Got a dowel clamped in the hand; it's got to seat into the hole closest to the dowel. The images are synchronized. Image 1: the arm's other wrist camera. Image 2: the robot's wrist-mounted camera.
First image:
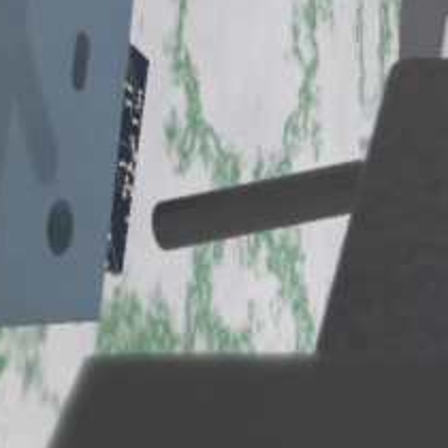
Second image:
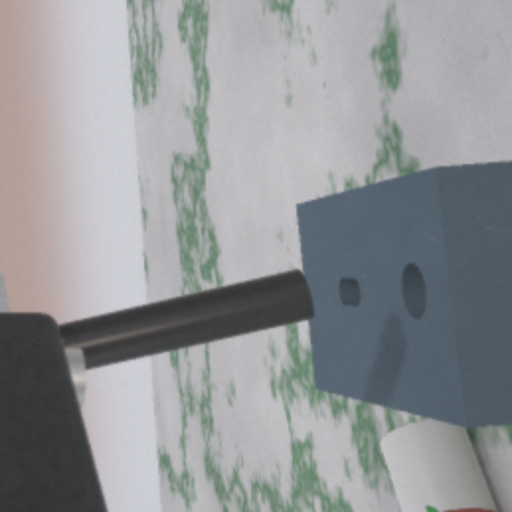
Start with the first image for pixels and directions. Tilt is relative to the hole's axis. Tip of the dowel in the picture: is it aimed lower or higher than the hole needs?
lower

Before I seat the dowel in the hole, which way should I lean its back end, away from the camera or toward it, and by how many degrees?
Away from the camera, by 7.6 degrees.
